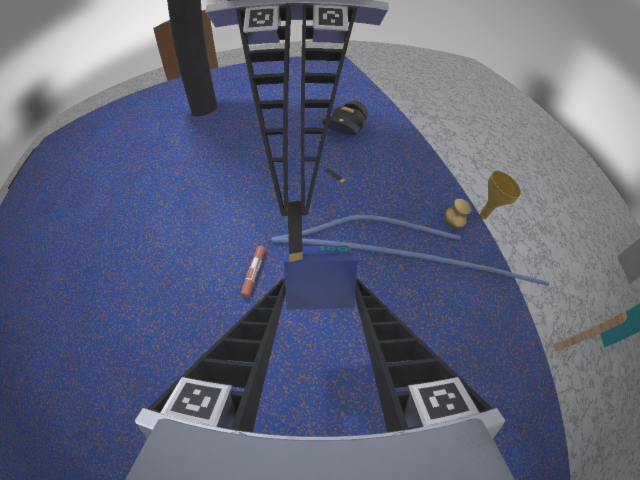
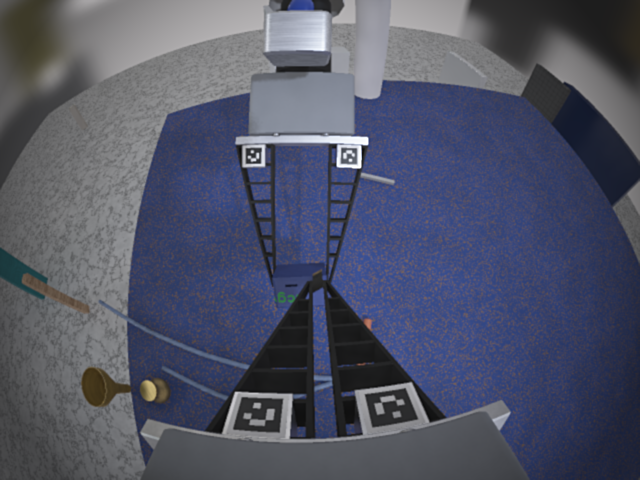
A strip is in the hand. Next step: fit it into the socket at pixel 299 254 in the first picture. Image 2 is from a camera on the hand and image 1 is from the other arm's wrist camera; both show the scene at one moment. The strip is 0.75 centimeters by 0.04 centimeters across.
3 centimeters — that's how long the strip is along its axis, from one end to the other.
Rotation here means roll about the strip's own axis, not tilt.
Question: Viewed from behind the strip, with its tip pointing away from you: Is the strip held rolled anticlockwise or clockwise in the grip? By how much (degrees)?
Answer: anticlockwise, 27.9°
